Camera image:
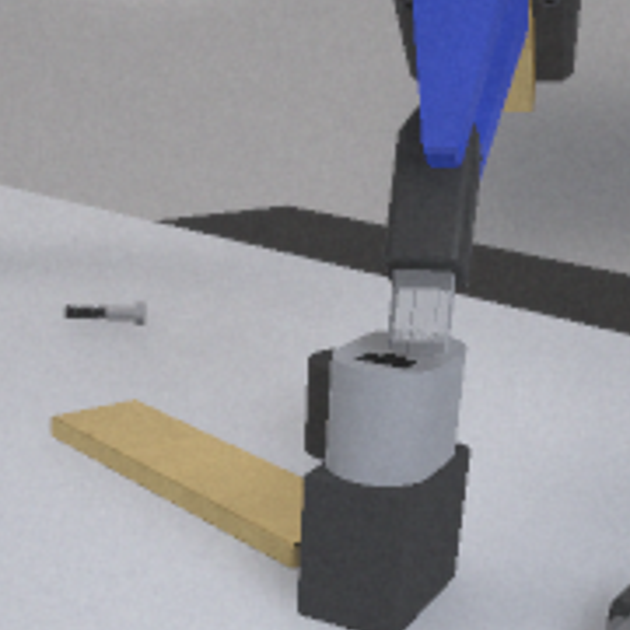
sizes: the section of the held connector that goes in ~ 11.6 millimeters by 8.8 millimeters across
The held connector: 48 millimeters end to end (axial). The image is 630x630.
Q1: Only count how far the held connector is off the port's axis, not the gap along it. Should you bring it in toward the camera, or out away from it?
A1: Out away from it
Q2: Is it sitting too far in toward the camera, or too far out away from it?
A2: Too far in toward the camera
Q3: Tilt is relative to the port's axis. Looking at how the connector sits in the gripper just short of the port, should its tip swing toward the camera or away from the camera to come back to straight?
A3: Its tip should swing 34° away from the camera.
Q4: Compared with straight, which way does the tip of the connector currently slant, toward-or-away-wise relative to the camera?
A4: Toward the camera
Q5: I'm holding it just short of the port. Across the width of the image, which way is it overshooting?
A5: To the right.
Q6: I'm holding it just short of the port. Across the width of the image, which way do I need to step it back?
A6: To the left.
